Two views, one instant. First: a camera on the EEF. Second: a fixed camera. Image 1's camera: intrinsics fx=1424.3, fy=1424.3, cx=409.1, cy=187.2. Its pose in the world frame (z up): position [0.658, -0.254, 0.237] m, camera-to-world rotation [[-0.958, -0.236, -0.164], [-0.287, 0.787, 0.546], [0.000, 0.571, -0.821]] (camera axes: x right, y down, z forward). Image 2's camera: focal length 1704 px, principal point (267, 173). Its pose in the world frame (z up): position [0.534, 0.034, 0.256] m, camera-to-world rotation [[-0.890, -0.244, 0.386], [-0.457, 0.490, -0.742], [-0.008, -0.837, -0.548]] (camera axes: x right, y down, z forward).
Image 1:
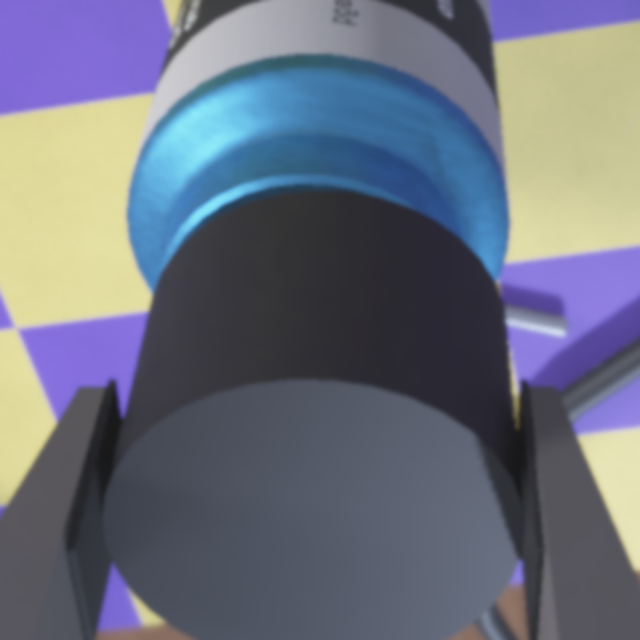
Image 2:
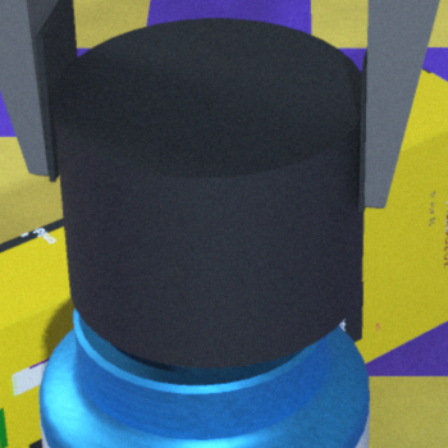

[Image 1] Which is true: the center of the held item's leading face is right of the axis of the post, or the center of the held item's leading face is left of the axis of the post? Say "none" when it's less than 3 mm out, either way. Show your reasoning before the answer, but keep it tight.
Leading end at (328, 335), post at (312, 305)
Gap along the axis ≈ 5.8 mm
Pushed straight on, it lands at (330, 304)
Its miss has a component of 18.5 px right
Scale that way ≈ 8.04 px/mm
Offset = 18.5 / 8.04 = 2.3 mm
Answer: none

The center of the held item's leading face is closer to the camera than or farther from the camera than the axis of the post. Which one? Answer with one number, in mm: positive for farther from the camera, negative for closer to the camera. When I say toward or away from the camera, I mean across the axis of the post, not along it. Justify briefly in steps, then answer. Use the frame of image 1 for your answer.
Image 1: leading end at (328, 335), post at (312, 305)
Image 2: leading end at (216, 275), post at (201, 305)
Let g be the gap along the axis, d the offset away from image 1's camera, and s the offset to the right in image 1
s ≈ 2.3 mm
In image 1 it looks 3.4 mm out along the axis: 0.64 g + 0.77 d - 0.01 s = 3.4
In image 2 it looks 4.4 mm out along the axis: 0.79 g - 0.58 d - 0.2 s = 4.4
Solving: g = 5.8 mm, d = -0.4 mm
Answer: -0.4
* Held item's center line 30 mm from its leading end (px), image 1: (315, 524)
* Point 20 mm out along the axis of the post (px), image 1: (302, 418)
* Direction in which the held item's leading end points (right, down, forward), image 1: [0.00, -0.57, 0.82]
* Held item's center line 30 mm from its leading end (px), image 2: (210, 101)
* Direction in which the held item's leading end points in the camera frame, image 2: [0.01, 0.84, 0.55]
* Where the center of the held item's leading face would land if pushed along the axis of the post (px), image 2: (217, 306)
